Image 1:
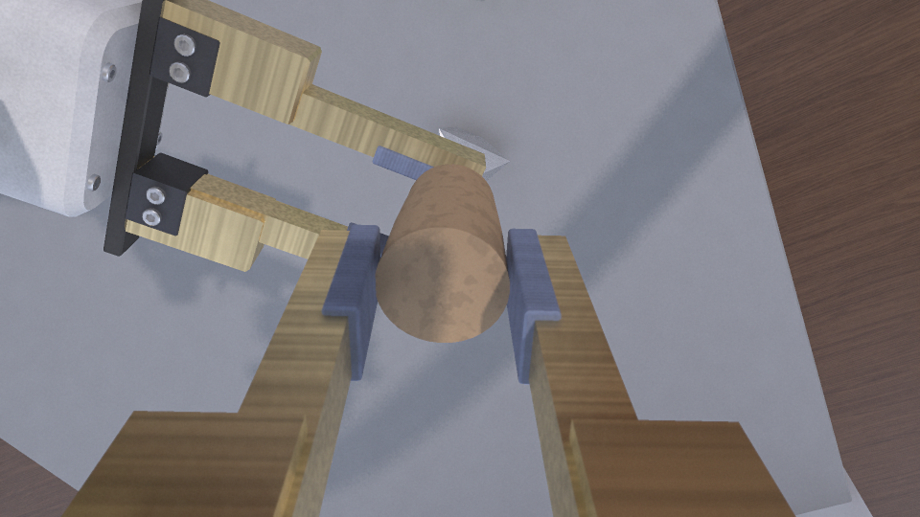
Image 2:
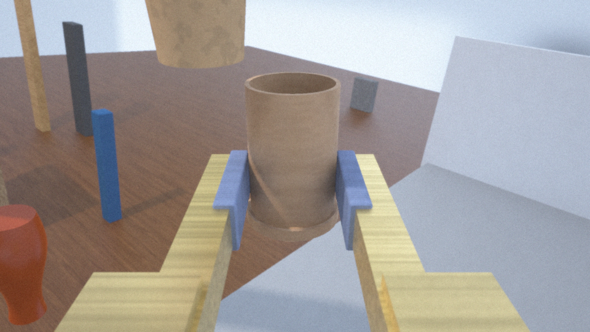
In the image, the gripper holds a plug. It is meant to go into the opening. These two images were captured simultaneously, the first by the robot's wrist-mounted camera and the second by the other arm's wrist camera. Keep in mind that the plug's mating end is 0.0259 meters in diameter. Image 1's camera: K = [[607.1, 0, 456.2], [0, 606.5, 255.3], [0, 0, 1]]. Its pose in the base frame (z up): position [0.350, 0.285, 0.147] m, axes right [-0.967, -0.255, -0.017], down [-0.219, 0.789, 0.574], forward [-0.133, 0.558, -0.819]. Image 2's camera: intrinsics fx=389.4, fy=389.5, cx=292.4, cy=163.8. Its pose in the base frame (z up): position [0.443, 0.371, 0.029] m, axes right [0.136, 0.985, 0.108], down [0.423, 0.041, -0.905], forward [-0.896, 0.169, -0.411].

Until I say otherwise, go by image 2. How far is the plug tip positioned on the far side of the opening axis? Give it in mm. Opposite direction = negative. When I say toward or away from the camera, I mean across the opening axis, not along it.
-7
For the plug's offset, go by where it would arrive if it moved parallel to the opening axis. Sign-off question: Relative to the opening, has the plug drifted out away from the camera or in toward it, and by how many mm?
In toward the camera, 7 mm
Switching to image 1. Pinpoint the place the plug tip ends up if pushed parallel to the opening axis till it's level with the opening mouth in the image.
[451, 191]
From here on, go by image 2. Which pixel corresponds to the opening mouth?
[292, 82]
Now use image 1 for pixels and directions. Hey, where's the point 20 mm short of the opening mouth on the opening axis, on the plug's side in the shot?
[449, 311]
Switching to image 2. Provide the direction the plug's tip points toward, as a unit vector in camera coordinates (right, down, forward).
[-0.02, 0.88, 0.47]
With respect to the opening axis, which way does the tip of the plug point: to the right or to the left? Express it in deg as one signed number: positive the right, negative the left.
-1
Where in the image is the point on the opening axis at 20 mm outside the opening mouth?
[292, 11]
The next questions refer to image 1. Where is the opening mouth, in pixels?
[449, 273]
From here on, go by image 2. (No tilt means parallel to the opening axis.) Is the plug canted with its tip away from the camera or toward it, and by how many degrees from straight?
Tip away from the camera, 3°
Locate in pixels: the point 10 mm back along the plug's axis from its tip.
[198, 18]
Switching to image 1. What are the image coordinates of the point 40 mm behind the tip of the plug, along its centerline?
[442, 284]
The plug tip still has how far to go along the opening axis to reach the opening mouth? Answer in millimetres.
9 mm
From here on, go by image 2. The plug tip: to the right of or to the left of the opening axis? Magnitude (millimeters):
Left, 25 mm
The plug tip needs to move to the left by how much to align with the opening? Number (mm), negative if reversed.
-25
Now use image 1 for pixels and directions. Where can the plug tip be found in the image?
[451, 204]
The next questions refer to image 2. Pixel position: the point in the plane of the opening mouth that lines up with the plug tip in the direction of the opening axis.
[205, 90]
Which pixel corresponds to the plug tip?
[202, 57]
